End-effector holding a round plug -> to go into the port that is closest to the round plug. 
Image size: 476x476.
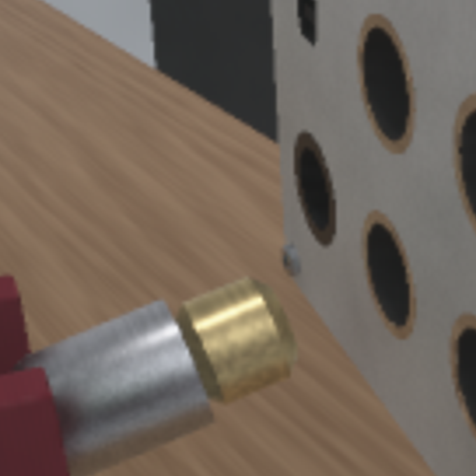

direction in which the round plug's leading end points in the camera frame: [0.89, -0.38, 0.24]
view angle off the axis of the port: 70 degrees
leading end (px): (282,320)

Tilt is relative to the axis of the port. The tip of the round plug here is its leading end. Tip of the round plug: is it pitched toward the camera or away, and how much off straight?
Toward, 6°

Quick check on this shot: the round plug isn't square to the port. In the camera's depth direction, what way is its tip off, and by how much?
Toward the camera, 6°
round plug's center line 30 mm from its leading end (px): (78,407)
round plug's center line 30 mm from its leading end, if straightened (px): (67,372)

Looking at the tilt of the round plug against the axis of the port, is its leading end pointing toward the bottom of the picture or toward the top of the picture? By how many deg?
up, 9 degrees

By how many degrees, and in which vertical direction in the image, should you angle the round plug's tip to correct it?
9° down
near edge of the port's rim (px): (406,270)
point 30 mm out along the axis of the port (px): (183,324)
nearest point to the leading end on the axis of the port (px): (274,302)
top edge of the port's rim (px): (375,223)
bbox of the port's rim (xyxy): [367, 222, 410, 327]
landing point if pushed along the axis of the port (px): (396,292)
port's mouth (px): (388,275)
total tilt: 11 degrees
